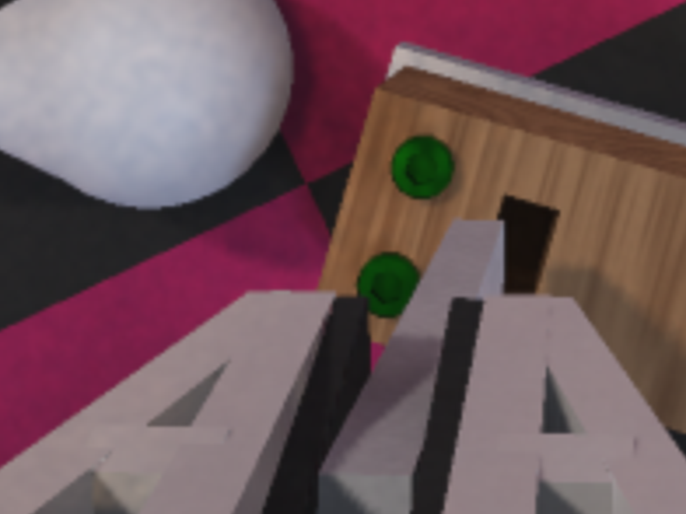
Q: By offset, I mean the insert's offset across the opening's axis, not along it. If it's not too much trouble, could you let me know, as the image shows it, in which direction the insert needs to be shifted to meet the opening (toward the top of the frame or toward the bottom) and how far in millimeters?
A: Toward the bottom of the frame, 0.8 mm
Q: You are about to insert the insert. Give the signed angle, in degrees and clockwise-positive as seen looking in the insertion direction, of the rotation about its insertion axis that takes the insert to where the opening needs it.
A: +15.1°
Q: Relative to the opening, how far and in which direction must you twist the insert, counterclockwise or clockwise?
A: Twist it 15.1° clockwise.
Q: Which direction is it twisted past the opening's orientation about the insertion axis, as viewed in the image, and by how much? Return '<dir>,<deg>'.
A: counterclockwise,15.1
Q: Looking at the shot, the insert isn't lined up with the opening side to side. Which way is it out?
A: Left
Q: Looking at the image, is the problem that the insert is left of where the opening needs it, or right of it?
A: It's left of it.
